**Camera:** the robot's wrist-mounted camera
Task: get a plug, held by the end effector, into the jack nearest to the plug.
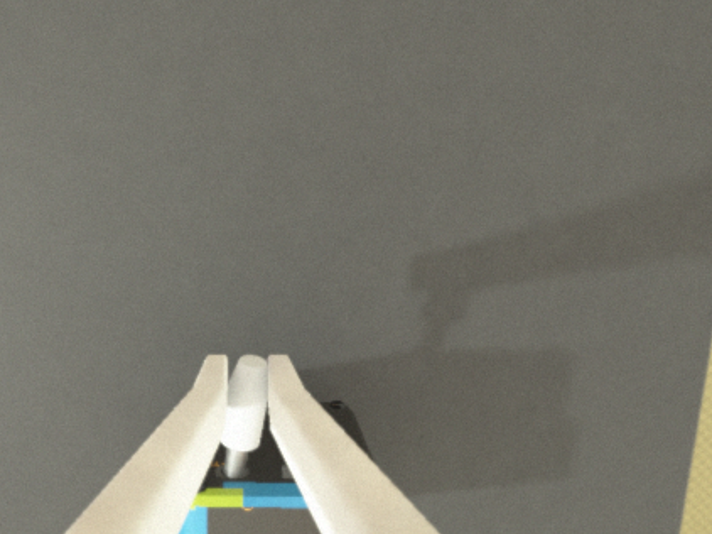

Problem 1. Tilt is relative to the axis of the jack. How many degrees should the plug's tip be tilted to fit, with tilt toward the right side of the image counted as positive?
8°
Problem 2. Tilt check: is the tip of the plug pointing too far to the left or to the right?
left
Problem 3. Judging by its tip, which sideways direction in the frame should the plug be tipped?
Right
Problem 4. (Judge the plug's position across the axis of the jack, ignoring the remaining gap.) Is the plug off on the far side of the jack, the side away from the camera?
No
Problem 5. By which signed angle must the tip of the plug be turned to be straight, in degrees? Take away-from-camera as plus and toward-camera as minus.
-9°
